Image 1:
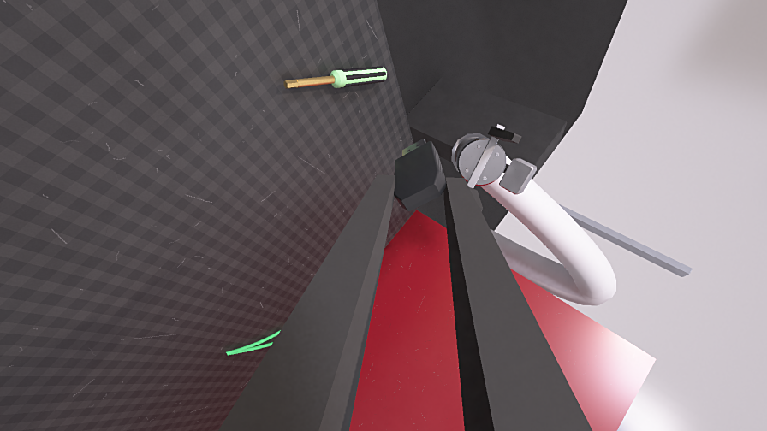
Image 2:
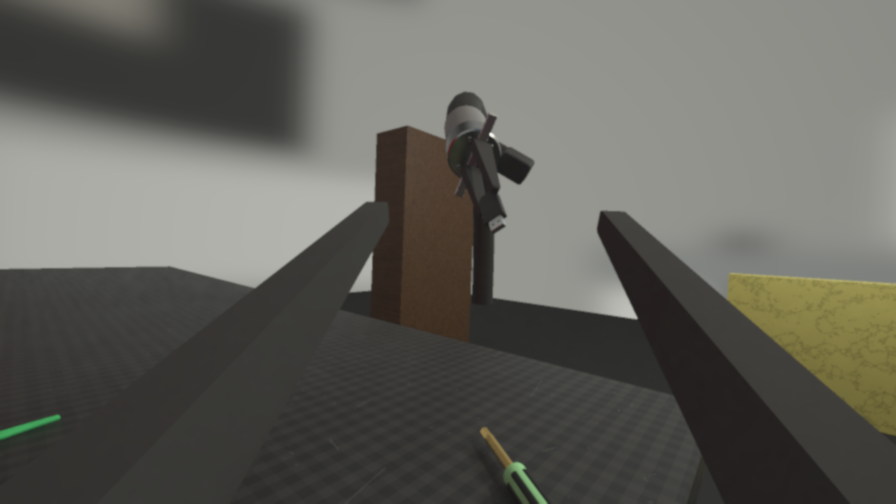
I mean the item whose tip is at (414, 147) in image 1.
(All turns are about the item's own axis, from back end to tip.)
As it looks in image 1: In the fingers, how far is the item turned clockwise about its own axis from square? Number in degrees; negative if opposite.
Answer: -31
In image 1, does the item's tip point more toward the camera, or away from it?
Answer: away
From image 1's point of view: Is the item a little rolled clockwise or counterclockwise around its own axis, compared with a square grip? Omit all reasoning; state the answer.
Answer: counterclockwise
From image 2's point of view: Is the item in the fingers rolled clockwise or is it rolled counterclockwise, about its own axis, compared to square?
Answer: clockwise
